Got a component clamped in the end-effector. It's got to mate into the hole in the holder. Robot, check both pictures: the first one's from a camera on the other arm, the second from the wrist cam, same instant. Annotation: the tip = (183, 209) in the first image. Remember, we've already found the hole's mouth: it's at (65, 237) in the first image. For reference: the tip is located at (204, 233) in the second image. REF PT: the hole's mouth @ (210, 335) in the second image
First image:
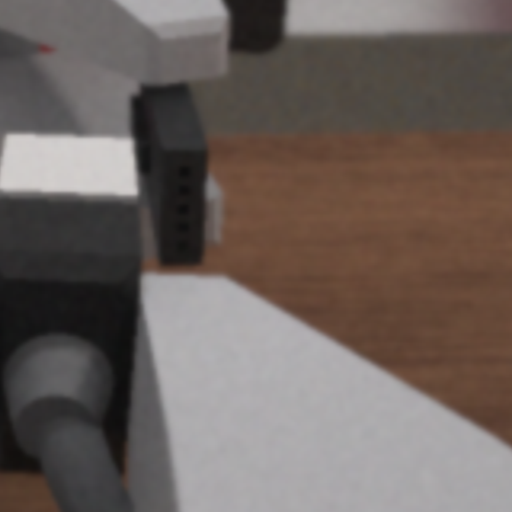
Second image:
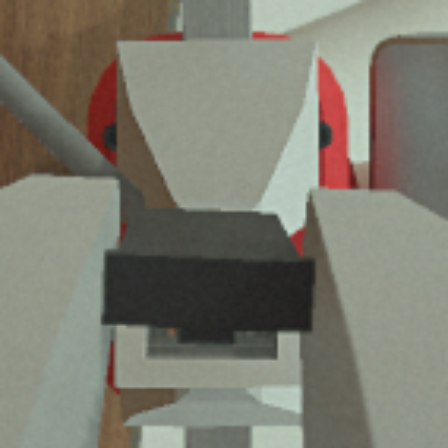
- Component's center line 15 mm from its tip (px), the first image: (169, 149)
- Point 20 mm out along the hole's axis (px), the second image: (209, 385)
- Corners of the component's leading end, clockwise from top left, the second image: (135, 206), (275, 212), (273, 260), (133, 254)
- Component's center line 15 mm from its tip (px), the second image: (206, 261)
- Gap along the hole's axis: 0.0083 m
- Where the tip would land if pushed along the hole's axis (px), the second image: (205, 223)
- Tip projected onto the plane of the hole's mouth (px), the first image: (190, 246)

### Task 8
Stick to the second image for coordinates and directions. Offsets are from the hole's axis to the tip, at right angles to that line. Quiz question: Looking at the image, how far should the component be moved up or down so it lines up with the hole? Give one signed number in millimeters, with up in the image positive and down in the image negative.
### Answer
-11.4 mm

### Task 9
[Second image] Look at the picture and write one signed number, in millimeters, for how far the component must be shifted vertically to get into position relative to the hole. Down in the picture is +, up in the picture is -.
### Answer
+11.4 mm

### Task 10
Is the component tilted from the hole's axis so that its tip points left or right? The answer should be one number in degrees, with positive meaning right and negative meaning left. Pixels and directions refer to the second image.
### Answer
-1

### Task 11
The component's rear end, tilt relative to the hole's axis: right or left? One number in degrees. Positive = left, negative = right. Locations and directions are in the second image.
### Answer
-1

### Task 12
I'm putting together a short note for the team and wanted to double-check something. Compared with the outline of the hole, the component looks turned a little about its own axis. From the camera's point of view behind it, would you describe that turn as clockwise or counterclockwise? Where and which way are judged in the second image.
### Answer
Clockwise

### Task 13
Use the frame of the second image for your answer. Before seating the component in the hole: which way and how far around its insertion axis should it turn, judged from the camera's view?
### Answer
counterclockwise 3°

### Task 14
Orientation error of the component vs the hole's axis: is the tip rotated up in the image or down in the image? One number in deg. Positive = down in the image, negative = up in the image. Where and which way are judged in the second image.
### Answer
-2

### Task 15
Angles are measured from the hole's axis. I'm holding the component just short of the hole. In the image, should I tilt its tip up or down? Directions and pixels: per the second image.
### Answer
Down
